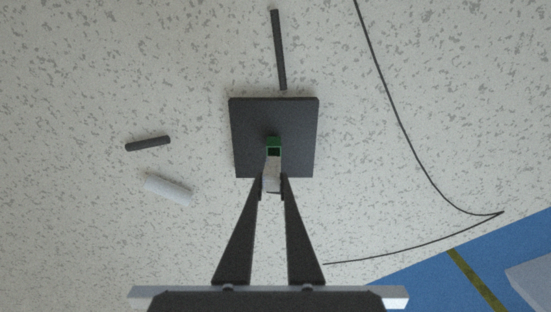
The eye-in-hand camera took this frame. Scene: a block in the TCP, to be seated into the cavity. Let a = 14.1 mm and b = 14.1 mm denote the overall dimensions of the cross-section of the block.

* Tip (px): (273, 162)
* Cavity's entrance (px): (273, 152)
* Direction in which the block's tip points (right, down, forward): [0.04, -0.34, 0.94]
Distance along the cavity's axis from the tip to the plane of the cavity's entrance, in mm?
Unclear from this far: about 25 to 52 mm. A closer look would help.
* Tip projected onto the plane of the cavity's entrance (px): (274, 146)
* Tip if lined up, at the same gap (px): (273, 170)
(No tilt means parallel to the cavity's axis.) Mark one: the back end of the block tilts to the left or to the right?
left
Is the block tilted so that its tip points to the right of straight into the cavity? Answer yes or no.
yes
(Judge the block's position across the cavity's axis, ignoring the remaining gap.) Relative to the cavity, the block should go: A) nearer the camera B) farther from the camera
B
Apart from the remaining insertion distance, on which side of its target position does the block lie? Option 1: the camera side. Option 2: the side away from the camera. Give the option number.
1
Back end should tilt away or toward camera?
away
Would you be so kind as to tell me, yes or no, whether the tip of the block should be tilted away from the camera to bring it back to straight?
No
